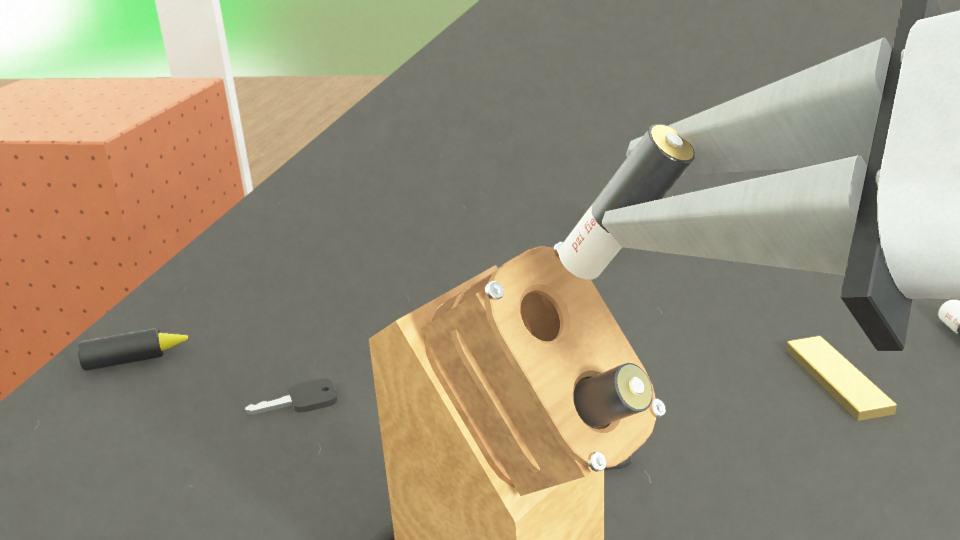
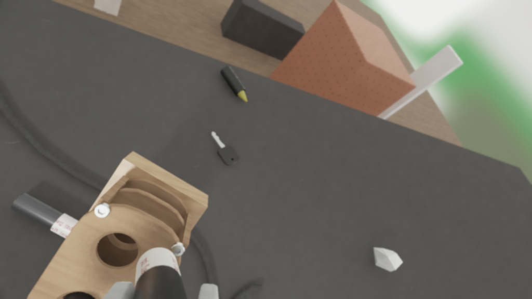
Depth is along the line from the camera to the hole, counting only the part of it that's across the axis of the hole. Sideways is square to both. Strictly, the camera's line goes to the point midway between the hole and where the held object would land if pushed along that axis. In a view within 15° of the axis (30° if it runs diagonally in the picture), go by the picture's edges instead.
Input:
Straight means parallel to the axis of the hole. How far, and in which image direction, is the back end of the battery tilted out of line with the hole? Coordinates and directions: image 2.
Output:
6° to the right

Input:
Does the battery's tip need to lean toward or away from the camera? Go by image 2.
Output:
It needs to lean toward the camera.

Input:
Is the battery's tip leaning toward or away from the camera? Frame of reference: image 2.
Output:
It's leaning away from the camera.

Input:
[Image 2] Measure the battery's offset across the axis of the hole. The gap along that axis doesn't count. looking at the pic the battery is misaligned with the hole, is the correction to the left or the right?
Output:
to the left
